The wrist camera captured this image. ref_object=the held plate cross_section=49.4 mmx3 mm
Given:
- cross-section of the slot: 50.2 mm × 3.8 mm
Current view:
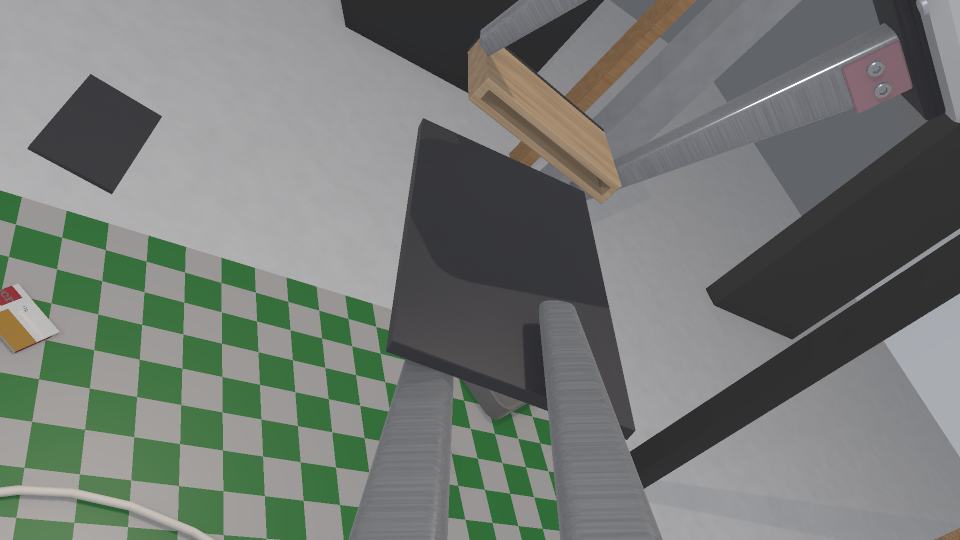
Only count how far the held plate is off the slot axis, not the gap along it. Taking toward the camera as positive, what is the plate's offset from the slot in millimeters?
8.8 mm
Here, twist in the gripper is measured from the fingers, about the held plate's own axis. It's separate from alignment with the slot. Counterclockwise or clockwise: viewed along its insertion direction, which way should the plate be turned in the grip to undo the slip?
It should be turned counterclockwise in the grip.
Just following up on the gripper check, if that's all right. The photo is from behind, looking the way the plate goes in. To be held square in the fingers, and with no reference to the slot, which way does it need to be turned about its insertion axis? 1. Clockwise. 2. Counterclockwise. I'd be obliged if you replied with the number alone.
2
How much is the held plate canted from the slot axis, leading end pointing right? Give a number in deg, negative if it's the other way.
1
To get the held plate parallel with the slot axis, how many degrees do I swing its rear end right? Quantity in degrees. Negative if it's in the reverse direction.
1
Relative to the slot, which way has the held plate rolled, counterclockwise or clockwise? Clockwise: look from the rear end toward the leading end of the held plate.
Counterclockwise
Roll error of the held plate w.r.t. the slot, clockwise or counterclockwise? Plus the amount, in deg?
14° counterclockwise
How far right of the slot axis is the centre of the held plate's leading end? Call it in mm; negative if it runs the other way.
-13.1
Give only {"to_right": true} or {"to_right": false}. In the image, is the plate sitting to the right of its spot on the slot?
{"to_right": false}
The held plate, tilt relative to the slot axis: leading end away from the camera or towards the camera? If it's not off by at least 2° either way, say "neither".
neither
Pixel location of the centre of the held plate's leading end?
(503, 159)
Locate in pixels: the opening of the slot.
(548, 145)
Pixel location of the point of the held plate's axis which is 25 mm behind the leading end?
(506, 207)
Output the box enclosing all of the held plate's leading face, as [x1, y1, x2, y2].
[418, 117, 584, 199]
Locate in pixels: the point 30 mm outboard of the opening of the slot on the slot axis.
(557, 197)
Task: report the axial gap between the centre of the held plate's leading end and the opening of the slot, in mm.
21.0
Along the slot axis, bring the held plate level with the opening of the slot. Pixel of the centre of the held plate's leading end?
(500, 125)
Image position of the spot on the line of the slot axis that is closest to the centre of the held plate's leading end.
(554, 180)
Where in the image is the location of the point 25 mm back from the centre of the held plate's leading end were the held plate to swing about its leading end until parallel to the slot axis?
(507, 209)
